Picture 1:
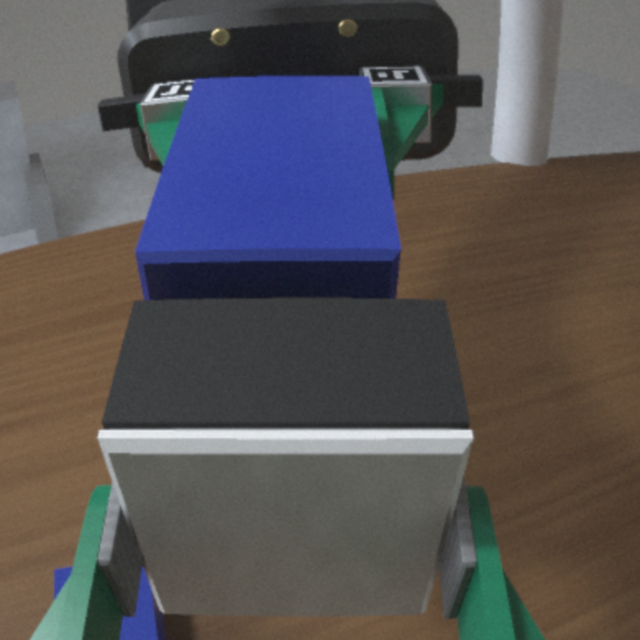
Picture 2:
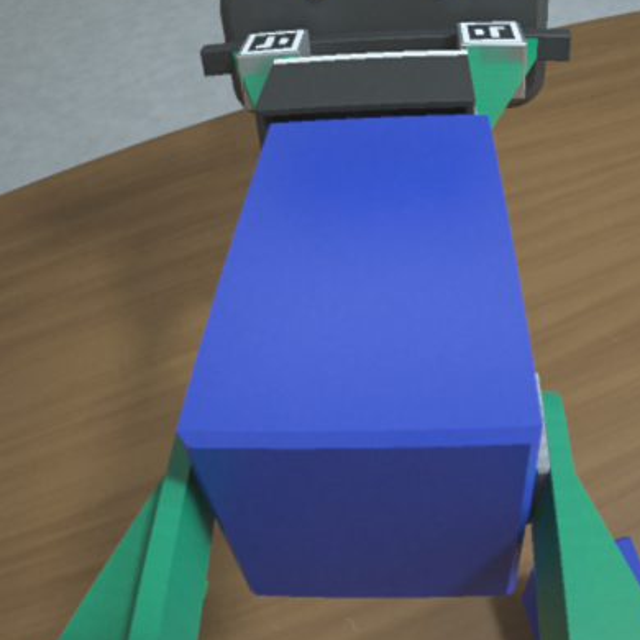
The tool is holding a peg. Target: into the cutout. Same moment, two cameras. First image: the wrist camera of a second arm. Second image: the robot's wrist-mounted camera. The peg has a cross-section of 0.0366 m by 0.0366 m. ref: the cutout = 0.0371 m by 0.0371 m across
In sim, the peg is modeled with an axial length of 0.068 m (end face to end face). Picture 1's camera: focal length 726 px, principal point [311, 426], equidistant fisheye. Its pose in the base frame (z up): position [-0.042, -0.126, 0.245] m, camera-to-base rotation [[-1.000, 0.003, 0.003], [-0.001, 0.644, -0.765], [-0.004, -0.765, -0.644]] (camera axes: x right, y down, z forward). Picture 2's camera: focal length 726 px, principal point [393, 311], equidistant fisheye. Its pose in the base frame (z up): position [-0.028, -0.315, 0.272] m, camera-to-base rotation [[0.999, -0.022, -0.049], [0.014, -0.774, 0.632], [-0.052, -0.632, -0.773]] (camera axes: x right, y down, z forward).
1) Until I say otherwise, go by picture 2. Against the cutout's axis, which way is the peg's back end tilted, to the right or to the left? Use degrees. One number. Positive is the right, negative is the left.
0

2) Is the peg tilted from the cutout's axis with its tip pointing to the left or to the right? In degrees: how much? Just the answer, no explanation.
0°

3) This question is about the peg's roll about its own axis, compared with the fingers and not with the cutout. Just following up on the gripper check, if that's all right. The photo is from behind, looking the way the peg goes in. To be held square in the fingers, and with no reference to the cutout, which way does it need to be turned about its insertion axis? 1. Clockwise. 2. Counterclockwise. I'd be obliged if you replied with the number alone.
1

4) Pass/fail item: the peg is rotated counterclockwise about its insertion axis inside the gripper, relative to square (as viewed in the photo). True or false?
True

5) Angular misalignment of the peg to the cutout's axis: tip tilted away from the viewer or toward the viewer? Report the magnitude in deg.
0°

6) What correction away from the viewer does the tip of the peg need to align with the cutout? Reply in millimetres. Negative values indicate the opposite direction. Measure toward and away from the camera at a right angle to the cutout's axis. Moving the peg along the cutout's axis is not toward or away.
3.4
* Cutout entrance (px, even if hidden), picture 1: [291, 403]
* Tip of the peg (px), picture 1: [271, 352]
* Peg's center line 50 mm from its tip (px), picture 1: [281, 187]
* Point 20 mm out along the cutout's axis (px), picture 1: [294, 316]
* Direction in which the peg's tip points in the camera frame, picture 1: [0.00, 0.75, -0.66]
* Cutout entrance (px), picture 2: [371, 195]
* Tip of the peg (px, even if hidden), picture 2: [385, 204]
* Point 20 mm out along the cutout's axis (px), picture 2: [365, 259]
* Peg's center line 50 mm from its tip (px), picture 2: [374, 418]
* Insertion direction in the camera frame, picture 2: [0.02, -0.67, 0.74]
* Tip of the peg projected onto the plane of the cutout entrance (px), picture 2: [386, 181]
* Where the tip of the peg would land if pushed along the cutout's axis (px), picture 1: [269, 389]

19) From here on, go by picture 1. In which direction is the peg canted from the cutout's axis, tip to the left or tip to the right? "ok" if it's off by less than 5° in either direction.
ok
